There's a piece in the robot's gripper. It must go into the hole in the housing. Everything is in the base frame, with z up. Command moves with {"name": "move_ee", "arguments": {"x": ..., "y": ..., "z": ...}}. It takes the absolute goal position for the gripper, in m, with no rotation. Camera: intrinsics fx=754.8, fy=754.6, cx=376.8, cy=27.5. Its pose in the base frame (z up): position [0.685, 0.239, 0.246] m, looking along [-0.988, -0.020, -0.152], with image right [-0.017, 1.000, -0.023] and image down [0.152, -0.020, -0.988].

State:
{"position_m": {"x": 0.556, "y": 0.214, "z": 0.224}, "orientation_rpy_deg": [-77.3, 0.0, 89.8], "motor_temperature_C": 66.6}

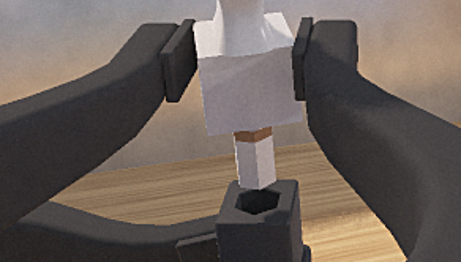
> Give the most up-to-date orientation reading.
[-77.3, 0.0, 89.8]

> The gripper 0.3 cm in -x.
{"name": "move_ee", "arguments": {"x": 0.553, "y": 0.214, "z": 0.224}}

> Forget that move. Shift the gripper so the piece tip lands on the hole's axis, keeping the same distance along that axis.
{"name": "move_ee", "arguments": {"x": 0.556, "y": 0.214, "z": 0.224}}
